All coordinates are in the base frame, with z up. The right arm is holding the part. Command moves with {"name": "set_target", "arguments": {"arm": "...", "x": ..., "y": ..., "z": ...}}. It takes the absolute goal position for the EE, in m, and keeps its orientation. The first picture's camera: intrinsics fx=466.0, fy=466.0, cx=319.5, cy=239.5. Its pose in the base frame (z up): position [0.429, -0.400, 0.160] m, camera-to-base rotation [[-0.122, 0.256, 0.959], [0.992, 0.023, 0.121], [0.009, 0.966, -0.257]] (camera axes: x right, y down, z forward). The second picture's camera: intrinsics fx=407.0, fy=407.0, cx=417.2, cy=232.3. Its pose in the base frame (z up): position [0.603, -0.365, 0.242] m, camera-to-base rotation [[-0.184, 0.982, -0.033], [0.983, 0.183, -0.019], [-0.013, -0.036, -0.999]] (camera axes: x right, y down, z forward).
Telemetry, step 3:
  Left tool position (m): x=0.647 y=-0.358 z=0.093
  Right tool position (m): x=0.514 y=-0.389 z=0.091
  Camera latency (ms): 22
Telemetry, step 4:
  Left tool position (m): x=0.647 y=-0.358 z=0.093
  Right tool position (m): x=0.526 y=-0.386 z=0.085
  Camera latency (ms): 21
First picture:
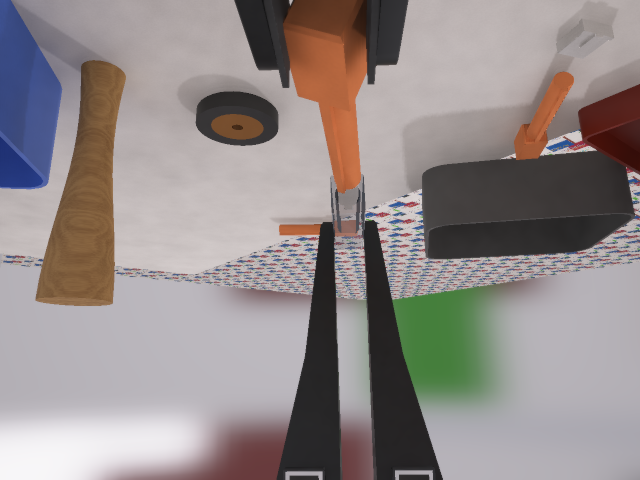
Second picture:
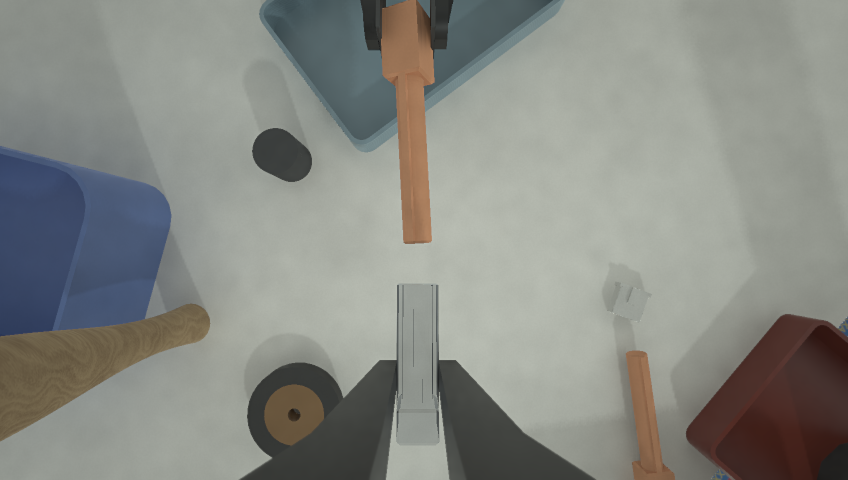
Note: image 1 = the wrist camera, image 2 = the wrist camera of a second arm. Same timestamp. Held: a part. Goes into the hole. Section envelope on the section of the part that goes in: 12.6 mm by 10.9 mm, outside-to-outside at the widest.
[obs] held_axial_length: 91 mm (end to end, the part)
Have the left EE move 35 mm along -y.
{"name": "set_target", "arguments": {"arm": "left", "x": 0.647, "y": -0.393, "z": 0.093}}
